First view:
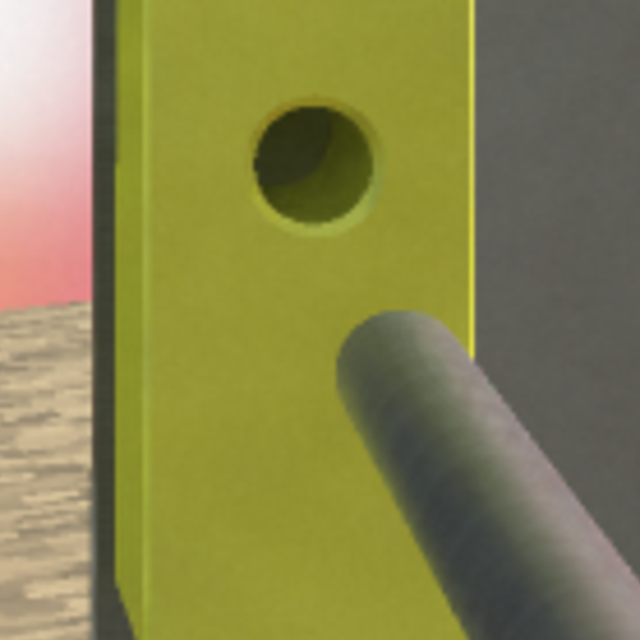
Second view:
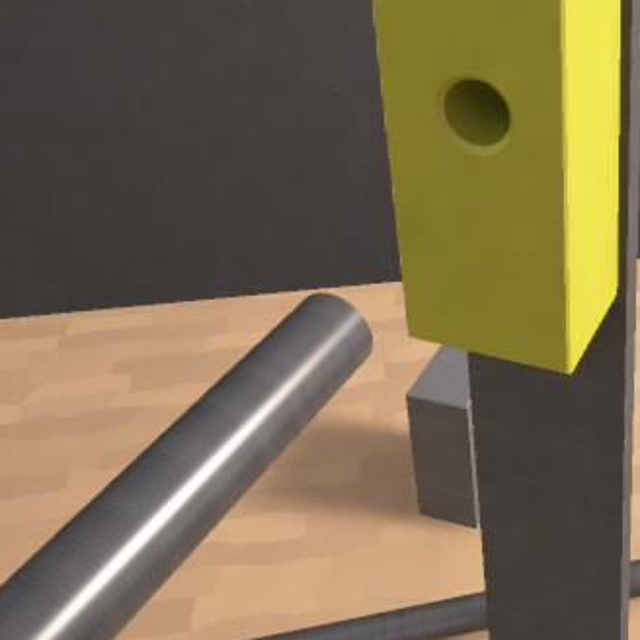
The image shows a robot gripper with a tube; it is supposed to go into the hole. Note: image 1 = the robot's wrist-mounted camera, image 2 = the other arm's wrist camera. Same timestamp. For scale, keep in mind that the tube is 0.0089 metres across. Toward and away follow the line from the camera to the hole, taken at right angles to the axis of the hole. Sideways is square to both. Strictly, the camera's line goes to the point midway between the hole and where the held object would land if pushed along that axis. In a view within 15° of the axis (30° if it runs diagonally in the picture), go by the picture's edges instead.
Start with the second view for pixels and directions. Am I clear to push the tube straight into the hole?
No. Swing the tube's back end 2.5° closer to the camera, pivoting on its leading end. Shift the tube 5.8 mm left and 6.5 mm closer to the camera. Then guide it straight in.
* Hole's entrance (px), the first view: (315, 166)
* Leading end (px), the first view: (401, 375)
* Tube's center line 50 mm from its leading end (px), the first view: (554, 615)
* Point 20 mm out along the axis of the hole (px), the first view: (361, 209)
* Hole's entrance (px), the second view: (473, 116)
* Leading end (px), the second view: (336, 328)
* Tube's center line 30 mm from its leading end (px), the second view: (120, 549)
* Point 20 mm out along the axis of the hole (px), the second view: (396, 189)
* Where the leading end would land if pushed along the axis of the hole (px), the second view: (477, 176)
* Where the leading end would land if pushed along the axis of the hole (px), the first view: (315, 278)

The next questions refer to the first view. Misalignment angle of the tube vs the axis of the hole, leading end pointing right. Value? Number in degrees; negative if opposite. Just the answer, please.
2.4
